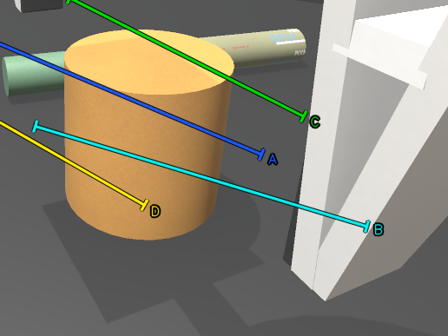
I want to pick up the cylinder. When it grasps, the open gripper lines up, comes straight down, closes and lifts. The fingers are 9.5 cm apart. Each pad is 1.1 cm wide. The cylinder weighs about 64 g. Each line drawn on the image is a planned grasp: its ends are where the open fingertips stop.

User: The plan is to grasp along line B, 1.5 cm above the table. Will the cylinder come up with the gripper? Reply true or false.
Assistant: true
